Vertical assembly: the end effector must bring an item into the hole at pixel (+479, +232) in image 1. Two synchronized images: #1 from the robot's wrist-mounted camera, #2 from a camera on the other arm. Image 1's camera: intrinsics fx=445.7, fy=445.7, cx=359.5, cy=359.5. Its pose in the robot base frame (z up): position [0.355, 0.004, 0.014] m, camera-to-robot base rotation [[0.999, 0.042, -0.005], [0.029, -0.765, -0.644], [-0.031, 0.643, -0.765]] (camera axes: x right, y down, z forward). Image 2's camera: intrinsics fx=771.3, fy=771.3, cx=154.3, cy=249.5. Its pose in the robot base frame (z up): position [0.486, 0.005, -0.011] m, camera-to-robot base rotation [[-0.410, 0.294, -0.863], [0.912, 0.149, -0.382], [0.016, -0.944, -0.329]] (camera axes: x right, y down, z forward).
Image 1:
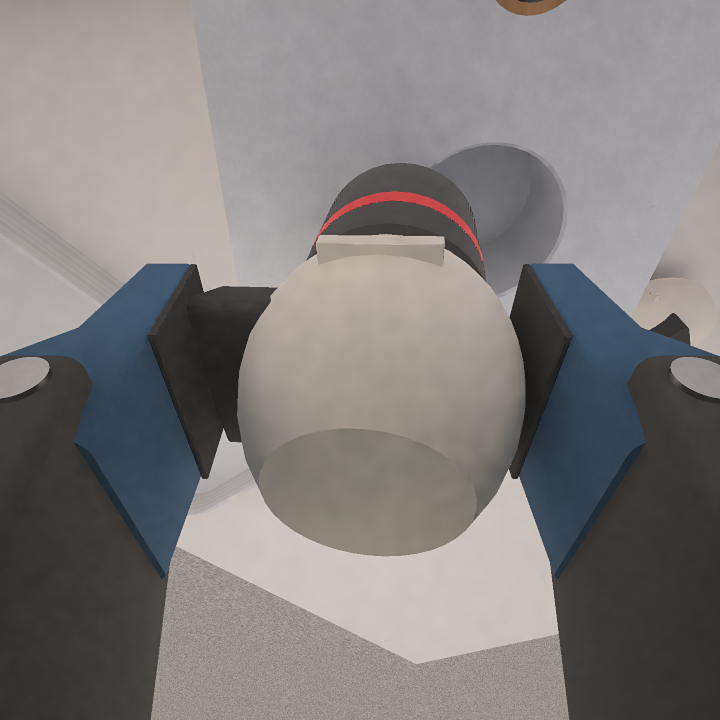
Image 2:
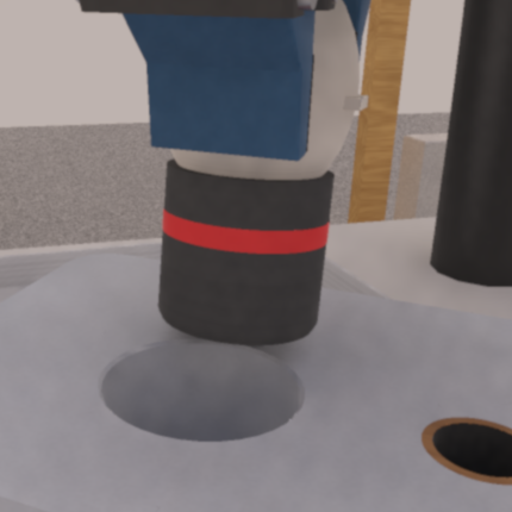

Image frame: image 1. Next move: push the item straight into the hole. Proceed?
No. Tilt the item's tail end 5 degrees to the right and 2 degrees away from the viewer, pivoting on its leading end. Shift the item 15.6 mm to the right and 6.5 mm away from the viewer. Then slide it straight in.
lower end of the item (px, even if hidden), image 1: (399, 238)
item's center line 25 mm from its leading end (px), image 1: (390, 307)
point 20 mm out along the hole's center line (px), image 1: (500, 281)
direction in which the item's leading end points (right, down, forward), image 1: [0.12, -0.63, 0.76]
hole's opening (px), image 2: (200, 383)
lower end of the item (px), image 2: (236, 317)
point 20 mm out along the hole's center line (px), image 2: (205, 272)
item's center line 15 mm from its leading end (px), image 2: (243, 238)
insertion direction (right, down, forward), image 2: [-0.02, 0.94, 0.33]
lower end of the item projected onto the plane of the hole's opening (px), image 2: (235, 344)
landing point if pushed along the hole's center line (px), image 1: (398, 227)
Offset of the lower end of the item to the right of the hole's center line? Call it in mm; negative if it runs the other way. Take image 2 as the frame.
5.7
